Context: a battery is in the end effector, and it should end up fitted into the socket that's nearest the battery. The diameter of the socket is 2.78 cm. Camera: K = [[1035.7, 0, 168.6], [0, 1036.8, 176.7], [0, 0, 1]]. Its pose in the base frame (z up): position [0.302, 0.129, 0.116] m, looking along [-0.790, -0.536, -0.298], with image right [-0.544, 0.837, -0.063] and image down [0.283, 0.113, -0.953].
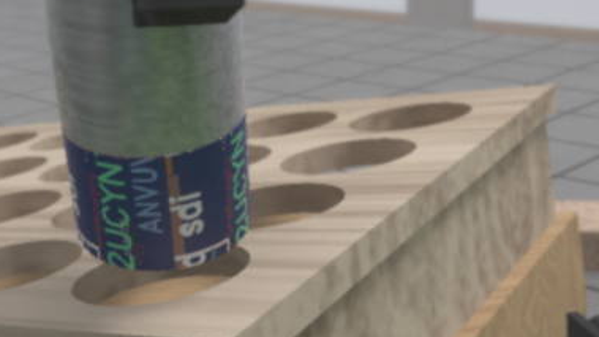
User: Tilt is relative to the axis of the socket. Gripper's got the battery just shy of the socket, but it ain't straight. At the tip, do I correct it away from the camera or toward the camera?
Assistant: Toward
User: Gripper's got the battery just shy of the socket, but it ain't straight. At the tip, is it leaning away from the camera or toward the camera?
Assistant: Away
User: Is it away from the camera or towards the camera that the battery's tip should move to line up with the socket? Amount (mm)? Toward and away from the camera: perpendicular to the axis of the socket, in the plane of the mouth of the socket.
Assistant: 2 mm away
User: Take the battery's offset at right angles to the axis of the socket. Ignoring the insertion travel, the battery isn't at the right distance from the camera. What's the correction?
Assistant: Move it farther from the camera.
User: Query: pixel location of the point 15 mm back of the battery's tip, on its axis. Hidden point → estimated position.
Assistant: (155, 133)
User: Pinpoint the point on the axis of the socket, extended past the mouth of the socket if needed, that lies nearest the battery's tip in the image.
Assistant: (150, 221)
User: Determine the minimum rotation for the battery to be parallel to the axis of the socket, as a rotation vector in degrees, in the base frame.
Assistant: [14, -11, -2]
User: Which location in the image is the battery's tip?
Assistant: (163, 222)
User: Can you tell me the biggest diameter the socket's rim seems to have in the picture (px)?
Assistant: 182
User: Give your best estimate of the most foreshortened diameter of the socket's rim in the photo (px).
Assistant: 55
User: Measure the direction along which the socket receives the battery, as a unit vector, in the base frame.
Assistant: [0.00, 0.15, -0.99]
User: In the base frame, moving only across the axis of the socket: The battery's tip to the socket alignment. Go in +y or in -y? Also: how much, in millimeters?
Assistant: 3 mm -y
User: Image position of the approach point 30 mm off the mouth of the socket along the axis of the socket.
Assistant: (122, 79)
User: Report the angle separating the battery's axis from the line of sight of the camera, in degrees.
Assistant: 57.5
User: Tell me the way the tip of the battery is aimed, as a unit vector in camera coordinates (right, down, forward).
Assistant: [0.08, 0.86, 0.50]
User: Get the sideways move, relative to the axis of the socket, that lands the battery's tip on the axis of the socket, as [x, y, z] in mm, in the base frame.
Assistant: [-0.4, -2.7, -0.4]
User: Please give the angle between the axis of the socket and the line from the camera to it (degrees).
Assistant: 72.7
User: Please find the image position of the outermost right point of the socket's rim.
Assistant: (249, 254)
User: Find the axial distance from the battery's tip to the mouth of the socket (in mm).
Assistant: 8
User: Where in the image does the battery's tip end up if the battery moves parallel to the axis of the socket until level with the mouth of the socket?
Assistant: (173, 273)
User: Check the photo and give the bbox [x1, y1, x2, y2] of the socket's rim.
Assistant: [71, 242, 249, 306]
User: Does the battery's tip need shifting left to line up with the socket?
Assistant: yes
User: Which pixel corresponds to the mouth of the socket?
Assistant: (160, 271)
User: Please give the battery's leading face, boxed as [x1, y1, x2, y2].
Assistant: [77, 178, 250, 273]
